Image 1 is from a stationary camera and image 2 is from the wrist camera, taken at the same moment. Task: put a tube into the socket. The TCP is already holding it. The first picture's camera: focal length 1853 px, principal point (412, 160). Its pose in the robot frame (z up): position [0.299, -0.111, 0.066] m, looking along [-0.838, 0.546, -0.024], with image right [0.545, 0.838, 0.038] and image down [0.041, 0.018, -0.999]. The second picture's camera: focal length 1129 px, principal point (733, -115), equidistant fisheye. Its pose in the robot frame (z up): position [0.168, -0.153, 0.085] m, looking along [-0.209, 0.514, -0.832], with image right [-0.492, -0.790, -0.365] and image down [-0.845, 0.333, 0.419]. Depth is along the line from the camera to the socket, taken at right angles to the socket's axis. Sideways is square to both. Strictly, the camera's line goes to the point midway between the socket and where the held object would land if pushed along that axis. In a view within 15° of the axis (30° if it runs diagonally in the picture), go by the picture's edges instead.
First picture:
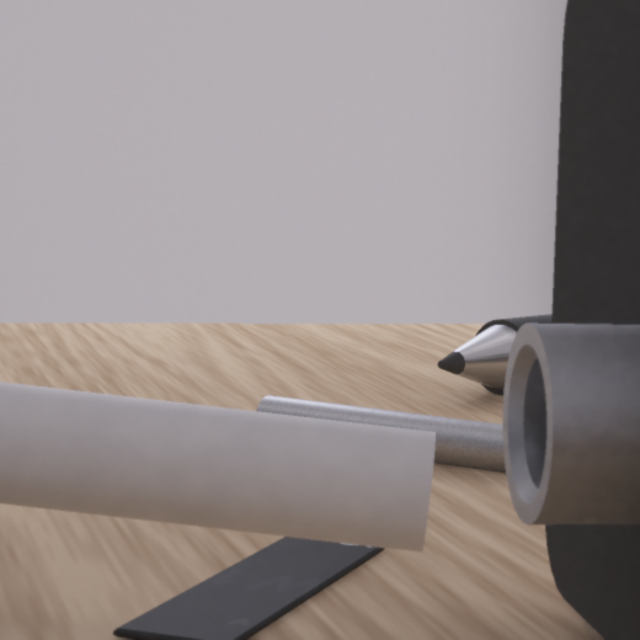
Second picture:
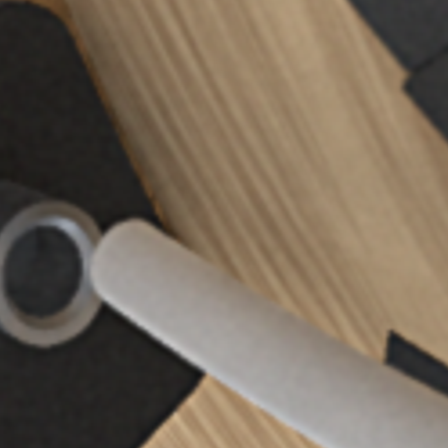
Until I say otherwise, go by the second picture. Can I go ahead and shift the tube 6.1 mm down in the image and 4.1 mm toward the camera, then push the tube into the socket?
No. Tilt the tube's back end 10 deg up in the image and 7 deg toward the camera, pivoting on its tip. Then make that move, and guide it straight in.
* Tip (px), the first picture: (428, 491)
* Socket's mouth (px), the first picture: (526, 423)
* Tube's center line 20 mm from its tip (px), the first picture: (240, 470)
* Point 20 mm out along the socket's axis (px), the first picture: (341, 422)
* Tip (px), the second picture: (126, 261)
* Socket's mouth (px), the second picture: (50, 274)
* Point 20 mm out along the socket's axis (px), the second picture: (131, 311)
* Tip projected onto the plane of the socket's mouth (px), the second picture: (85, 244)
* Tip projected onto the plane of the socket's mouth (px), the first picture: (523, 491)
